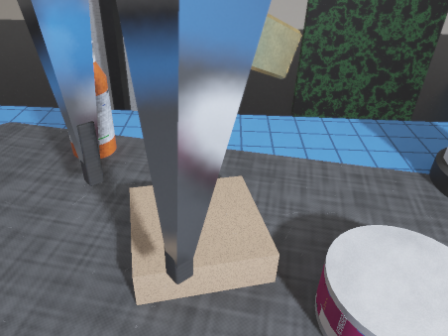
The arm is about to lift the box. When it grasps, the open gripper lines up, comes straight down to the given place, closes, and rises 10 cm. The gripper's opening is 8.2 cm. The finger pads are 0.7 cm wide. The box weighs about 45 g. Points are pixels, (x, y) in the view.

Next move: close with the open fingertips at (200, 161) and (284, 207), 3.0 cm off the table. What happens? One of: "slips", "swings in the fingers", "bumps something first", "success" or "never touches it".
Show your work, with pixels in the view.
Way in: clear.
Between the pads: nothing. They close 0.5 cm short of it.
Answer: never touches it
